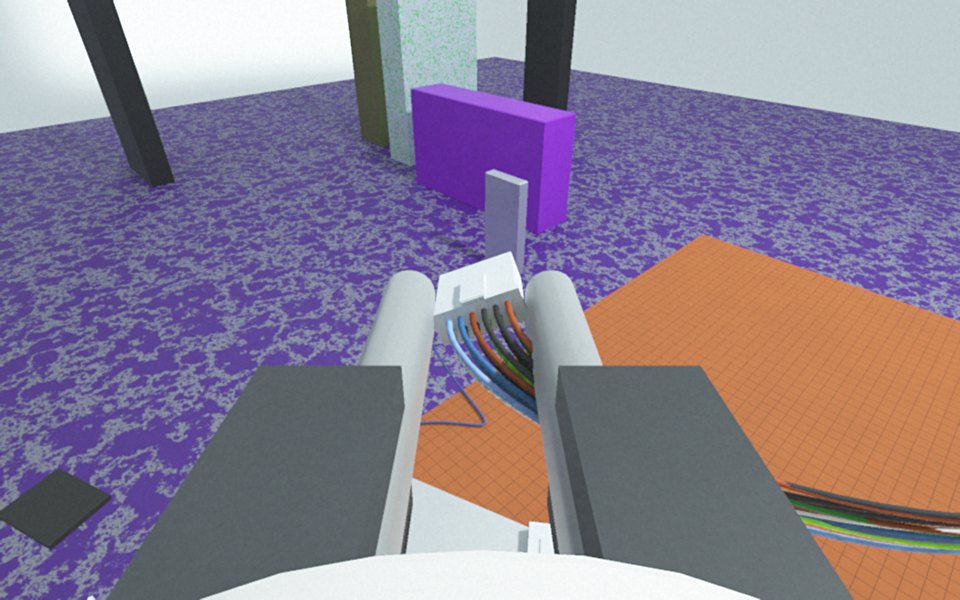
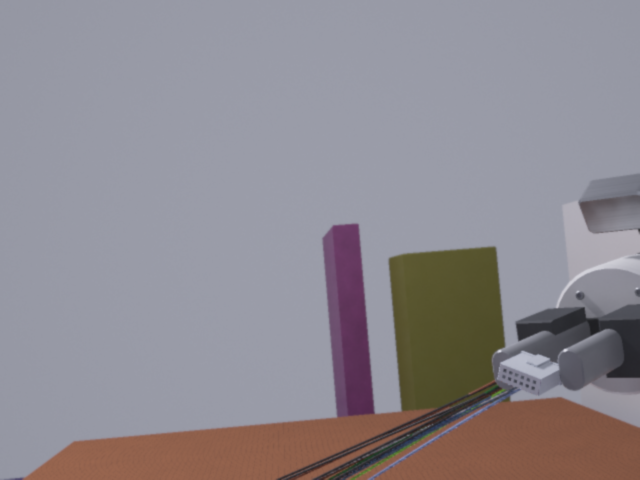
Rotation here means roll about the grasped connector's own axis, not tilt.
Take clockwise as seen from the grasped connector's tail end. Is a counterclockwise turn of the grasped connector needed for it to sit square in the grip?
no
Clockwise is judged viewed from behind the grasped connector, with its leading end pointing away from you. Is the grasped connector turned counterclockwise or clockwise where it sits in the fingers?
counterclockwise
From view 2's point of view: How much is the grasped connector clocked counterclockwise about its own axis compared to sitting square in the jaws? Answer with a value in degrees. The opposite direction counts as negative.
-20
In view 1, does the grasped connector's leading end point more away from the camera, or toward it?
away
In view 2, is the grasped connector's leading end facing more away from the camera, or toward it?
toward
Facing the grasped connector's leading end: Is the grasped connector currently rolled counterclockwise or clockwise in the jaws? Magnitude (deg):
clockwise, 20°
